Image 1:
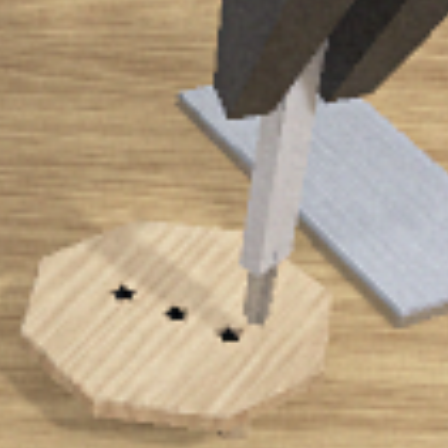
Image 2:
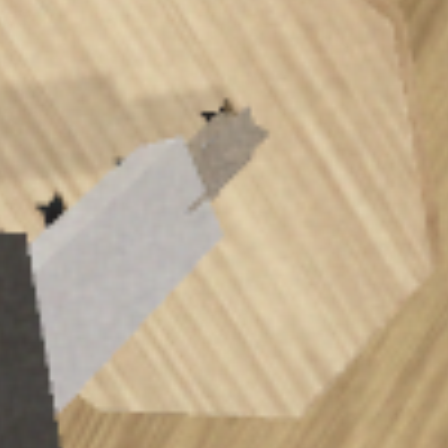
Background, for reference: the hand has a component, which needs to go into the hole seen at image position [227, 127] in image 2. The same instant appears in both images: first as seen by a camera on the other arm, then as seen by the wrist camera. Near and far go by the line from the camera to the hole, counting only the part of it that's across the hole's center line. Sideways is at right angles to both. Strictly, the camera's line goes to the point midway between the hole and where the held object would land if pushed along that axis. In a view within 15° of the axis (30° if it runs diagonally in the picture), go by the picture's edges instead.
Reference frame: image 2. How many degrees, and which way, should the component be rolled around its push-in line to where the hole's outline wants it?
12° counterclockwise.
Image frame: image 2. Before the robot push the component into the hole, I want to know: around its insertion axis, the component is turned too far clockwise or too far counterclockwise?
Too far clockwise
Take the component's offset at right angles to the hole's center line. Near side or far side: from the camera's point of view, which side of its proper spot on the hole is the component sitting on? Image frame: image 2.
Near side
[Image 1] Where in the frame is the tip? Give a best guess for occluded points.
(255, 319)
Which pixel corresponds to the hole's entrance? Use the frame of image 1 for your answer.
(228, 334)
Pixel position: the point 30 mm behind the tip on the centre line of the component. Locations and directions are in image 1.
(284, 137)
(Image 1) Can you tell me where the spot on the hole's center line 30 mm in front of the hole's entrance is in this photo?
(254, 158)
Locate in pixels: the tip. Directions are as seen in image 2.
(243, 130)
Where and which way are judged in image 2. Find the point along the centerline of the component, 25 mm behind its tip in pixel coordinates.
(78, 292)
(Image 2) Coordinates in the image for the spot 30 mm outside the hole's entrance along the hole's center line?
(29, 317)
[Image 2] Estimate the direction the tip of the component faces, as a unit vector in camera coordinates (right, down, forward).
[0.40, -0.49, 0.77]
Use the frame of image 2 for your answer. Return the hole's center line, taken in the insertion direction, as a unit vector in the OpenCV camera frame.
[0.40, -0.49, 0.77]
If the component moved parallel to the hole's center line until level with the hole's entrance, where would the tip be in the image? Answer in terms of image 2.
(267, 106)
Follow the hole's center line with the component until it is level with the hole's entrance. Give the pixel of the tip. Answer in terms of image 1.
(251, 344)
